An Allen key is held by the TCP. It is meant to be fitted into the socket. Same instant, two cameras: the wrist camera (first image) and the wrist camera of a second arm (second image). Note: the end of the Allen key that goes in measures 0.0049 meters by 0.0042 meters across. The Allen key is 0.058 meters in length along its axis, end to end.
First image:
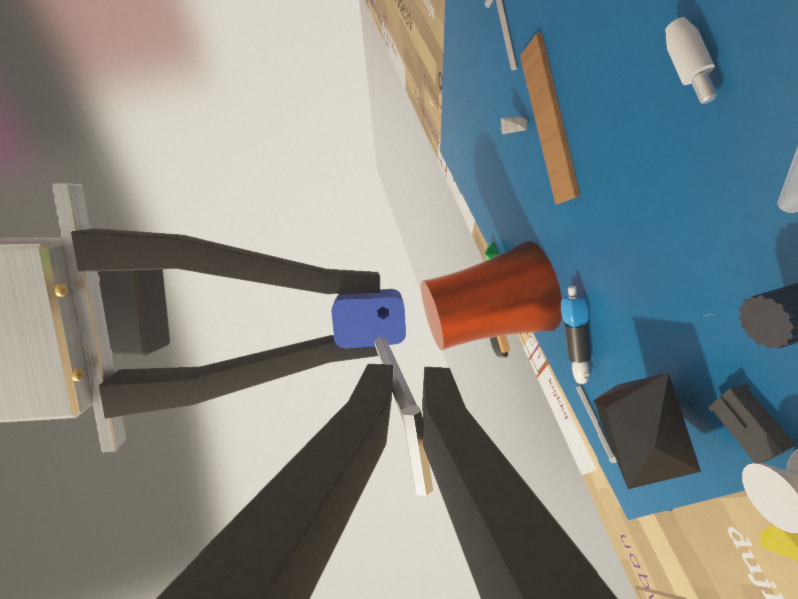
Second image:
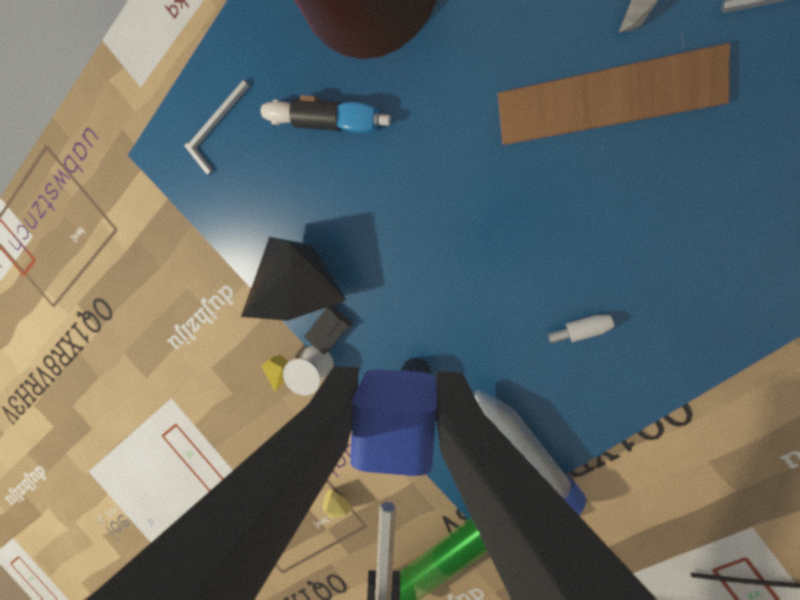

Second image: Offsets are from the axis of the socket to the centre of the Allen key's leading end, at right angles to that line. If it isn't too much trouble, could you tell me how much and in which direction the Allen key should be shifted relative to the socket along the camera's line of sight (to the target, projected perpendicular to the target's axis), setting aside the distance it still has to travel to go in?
1.5 mm away from the camera
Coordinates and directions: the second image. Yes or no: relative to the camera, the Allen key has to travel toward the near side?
No
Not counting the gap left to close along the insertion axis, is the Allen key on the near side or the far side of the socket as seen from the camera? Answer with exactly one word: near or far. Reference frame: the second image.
near
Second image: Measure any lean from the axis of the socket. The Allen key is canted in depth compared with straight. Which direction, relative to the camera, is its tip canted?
Toward the camera
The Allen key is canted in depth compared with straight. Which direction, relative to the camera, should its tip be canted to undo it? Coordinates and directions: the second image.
Away from the camera
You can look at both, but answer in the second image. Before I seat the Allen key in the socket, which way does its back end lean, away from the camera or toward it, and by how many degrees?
Away from the camera, by 7 degrees.
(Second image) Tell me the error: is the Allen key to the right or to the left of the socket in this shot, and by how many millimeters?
To the left, 4.8 millimeters
